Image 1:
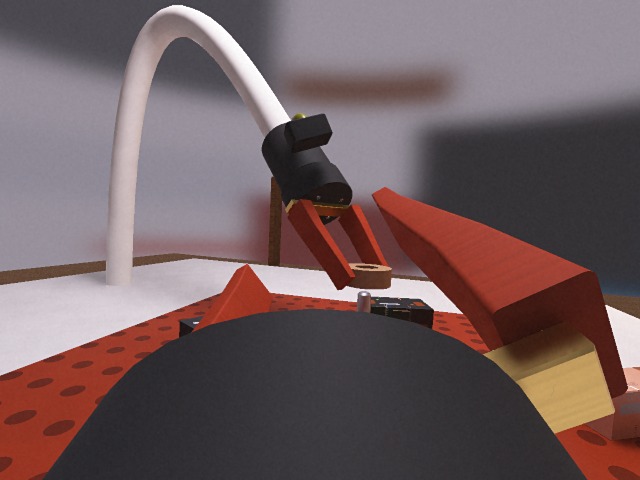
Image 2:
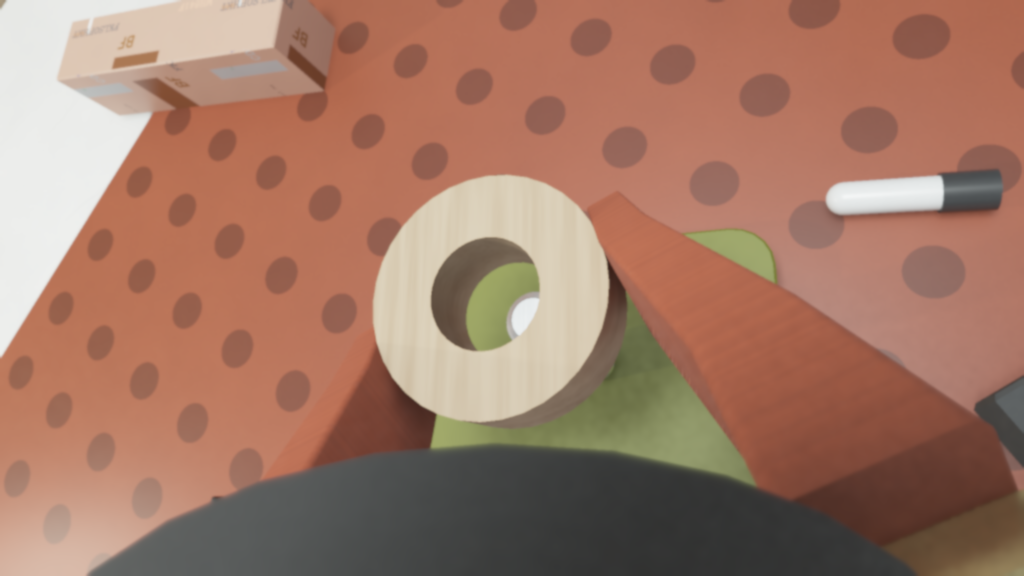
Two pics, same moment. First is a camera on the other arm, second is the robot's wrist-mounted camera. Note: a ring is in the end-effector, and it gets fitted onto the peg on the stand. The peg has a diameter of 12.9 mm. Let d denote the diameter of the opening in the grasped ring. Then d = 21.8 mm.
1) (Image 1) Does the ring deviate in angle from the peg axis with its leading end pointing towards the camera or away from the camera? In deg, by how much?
0 degrees
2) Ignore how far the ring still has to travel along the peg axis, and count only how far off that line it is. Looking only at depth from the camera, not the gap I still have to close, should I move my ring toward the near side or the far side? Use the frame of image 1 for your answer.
Toward the near side.
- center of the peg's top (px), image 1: [364, 292]
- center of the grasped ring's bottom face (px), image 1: [365, 284]
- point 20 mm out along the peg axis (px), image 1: [365, 271]
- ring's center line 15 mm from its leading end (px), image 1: [366, 268]
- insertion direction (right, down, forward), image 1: [-0.05, 1.00, 0.06]
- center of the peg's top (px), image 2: [531, 318]
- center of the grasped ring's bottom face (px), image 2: [515, 313]
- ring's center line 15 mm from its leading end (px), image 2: [487, 295]
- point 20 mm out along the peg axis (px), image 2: [497, 295]
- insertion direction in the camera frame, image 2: [0.35, 0.26, 0.90]
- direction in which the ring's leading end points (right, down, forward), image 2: [0.35, 0.26, 0.90]
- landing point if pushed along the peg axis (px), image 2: [526, 321]
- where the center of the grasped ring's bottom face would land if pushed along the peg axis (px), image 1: [365, 291]
